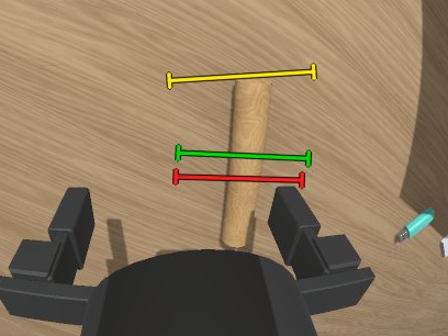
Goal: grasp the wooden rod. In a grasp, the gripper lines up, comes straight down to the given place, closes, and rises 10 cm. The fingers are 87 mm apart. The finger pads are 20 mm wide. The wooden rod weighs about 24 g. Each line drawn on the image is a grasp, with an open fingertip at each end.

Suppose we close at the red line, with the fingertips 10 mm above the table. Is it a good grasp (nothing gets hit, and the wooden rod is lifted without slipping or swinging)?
Yes.
